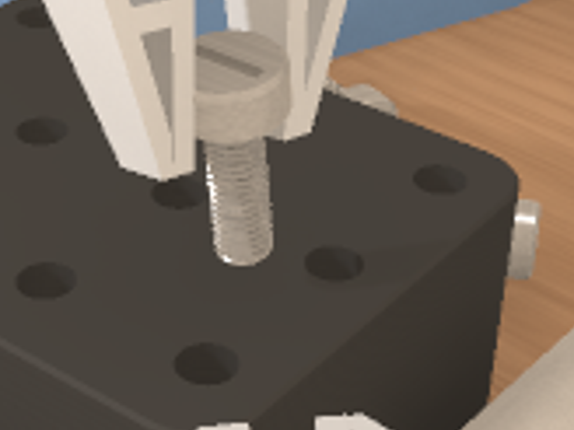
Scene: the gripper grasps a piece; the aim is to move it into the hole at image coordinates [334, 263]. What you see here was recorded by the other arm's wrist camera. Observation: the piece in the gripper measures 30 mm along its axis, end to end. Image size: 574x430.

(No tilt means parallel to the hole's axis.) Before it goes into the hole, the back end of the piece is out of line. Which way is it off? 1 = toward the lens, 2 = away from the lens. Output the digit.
1
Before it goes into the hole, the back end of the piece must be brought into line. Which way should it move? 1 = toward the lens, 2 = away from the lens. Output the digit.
2
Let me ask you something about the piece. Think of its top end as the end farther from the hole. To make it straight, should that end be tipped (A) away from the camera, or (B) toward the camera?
A
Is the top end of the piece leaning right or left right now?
Left
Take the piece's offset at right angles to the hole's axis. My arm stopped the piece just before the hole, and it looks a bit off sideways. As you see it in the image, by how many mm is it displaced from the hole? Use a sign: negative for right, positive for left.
+12.4 mm
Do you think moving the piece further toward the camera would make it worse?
Yes
